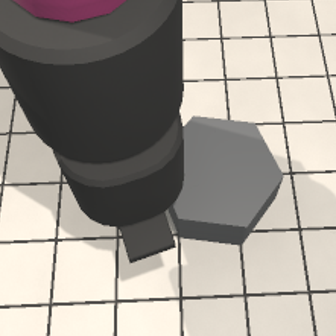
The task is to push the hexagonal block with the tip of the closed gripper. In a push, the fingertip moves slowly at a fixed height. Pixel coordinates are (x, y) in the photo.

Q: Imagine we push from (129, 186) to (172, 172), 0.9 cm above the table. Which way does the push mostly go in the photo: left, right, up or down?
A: right

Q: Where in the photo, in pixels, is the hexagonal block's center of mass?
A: (217, 180)

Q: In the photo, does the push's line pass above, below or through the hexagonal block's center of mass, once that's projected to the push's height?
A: Above it

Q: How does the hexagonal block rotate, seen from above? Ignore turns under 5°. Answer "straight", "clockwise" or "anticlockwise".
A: clockwise
